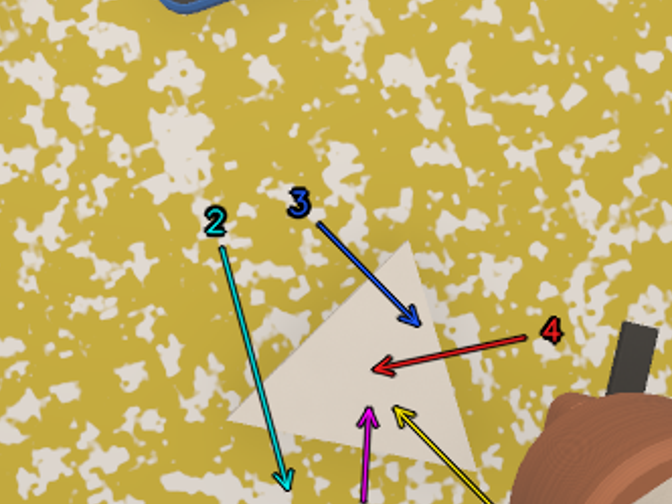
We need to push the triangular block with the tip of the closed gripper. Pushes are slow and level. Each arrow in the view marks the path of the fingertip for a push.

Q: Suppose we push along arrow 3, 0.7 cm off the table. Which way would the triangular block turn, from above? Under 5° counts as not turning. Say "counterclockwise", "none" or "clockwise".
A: clockwise
